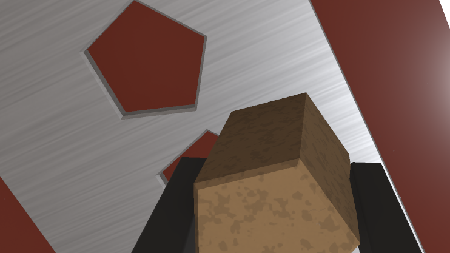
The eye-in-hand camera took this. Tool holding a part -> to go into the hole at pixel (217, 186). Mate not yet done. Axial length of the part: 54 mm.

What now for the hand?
Tilt the part's rear end 4° to the right and 3° away from the viewer, pivoting on its leading end. Twist it 27° anticlockwise, as seen from its rear end. Shift the part 20.5 mm to the left and 24.5 mm away from the viewer. Then guide it straight in.
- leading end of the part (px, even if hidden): (283, 149)
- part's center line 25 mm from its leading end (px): (277, 183)
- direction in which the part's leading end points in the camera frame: [0.08, -0.27, 0.96]
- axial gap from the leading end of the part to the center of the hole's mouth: 12.5 mm
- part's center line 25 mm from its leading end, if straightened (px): (283, 188)
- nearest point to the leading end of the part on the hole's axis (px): (213, 205)
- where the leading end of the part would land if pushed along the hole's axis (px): (284, 133)
